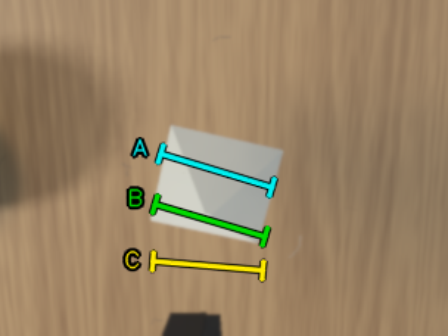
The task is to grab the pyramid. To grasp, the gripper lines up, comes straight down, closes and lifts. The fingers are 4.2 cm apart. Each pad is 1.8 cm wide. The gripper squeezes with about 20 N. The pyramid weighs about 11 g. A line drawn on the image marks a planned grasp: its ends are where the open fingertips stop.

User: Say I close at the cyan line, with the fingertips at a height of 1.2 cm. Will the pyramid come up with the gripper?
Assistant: No.
